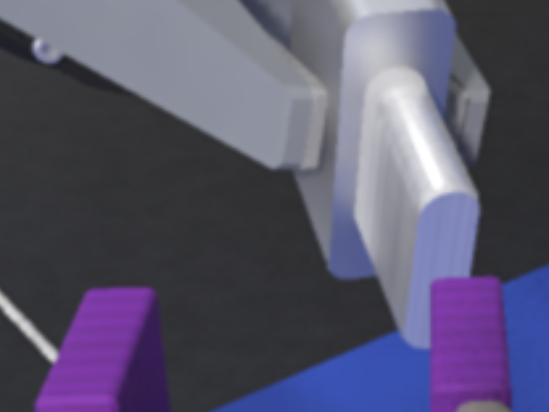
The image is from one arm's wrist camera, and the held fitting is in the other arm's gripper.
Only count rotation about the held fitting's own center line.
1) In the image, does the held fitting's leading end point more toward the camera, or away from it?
toward

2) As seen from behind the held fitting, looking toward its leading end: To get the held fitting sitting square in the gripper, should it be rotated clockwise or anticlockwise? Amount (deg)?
12° anticlockwise
